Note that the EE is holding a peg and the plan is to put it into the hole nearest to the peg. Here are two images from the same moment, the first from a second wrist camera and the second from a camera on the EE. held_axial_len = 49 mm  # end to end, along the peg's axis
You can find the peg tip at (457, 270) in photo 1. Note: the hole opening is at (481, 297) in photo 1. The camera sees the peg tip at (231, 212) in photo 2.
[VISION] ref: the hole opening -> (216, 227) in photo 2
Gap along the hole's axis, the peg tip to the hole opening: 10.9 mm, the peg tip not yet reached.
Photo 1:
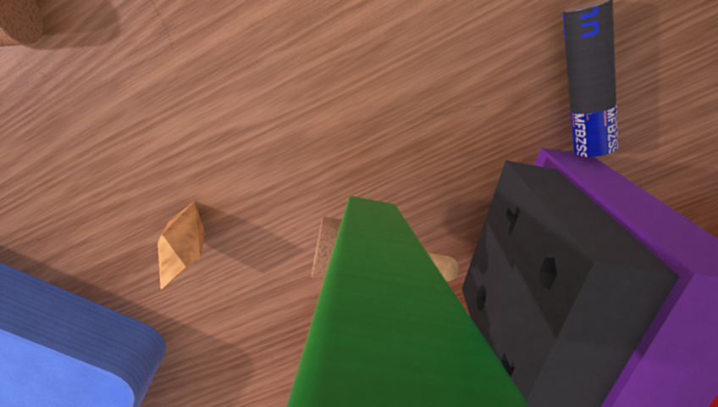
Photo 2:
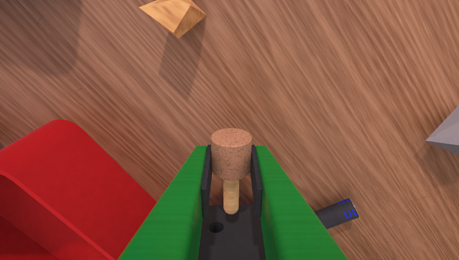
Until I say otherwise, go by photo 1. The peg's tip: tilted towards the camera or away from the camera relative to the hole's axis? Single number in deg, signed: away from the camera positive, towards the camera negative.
3
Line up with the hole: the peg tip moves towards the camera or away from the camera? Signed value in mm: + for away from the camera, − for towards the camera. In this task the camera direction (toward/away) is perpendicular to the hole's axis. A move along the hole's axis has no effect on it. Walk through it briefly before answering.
Photo 1: tip at (457, 270), hole at (481, 297)
Photo 2: tip at (231, 212), hole at (216, 227)
Let g be the gap along the axis, d the offset away from photo 1's camera, and s the offset downward in photo 1
s ≈ -7.6 mm
In photo 1 it looks 8.5 mm out along the axis: 0.94 g + 0.34 d + 0.01 s = 8.5
In photo 2 it looks 9.0 mm across the axis (right is positive): -0.47 d - 0.88 s = 9.0
Solving: g = 10.9 mm, d = -4.9 mm
Answer: 4.9
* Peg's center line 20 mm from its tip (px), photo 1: (401, 261)
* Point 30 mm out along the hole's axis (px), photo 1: (397, 283)
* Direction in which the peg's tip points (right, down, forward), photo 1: [0.98, 0.18, 0.08]
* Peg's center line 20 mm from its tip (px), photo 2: (231, 183)
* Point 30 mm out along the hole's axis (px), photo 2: (213, 184)
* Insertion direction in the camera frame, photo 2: [0.03, 0.92, 0.39]
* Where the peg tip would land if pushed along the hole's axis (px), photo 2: (231, 226)
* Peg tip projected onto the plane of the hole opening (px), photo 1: (488, 276)
